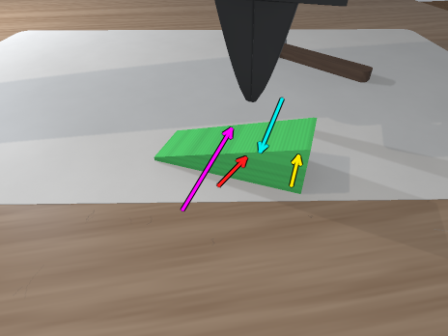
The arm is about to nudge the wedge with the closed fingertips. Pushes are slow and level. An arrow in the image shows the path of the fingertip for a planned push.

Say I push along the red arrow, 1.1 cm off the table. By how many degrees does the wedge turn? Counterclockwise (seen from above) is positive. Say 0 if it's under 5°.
0
